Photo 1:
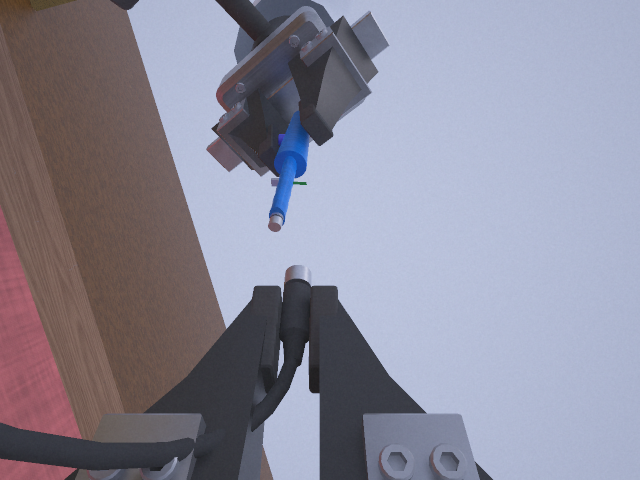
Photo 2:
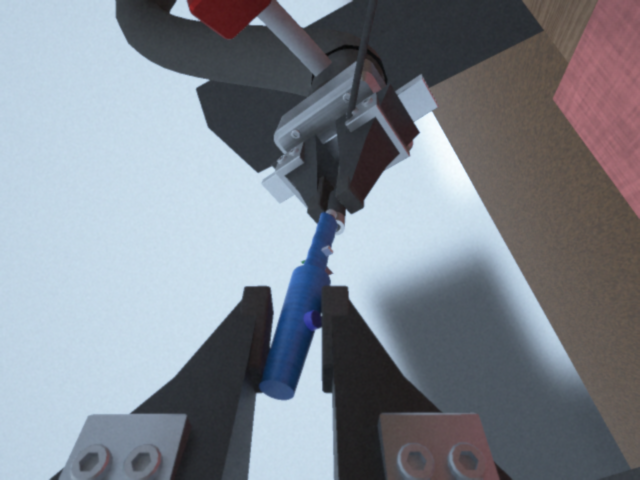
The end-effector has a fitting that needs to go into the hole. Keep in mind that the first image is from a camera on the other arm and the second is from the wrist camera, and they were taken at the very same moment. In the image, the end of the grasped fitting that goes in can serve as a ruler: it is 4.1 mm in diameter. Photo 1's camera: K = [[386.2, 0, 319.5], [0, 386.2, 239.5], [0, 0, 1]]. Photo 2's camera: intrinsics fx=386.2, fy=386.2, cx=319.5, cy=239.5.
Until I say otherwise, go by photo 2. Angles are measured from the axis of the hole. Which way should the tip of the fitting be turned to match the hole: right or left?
Left
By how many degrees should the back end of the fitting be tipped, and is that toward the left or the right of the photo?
6°, toward the right.
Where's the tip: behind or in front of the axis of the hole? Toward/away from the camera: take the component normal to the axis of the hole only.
In front
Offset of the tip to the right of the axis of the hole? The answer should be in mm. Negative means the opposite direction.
-2
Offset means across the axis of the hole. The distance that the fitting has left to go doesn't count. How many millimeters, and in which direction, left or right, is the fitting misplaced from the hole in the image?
2 mm, left
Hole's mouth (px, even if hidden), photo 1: (298, 274)
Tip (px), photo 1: (274, 227)
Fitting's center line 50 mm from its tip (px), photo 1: (296, 142)
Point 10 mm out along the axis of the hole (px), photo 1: (299, 252)
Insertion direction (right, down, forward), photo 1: [0.00, 0.64, -0.77]
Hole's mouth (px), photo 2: (334, 227)
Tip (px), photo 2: (331, 213)
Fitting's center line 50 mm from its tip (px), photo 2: (297, 321)
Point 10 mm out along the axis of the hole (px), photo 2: (333, 243)
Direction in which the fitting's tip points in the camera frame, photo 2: [0.20, -0.62, 0.76]
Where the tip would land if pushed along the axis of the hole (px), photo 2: (333, 200)
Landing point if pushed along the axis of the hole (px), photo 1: (271, 246)
